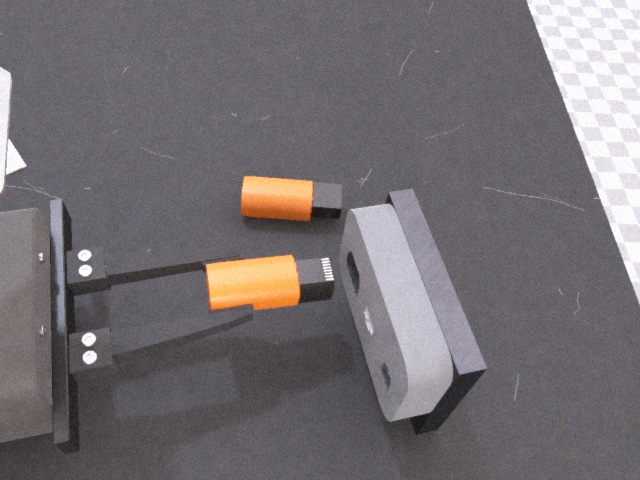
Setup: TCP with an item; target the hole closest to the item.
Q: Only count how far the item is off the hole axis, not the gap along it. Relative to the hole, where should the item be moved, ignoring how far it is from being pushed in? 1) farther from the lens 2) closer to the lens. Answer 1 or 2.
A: 2

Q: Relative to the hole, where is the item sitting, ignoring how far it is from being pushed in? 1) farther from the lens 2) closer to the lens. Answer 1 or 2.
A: 1

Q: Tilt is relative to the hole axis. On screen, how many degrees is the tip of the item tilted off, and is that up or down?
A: 3°, down
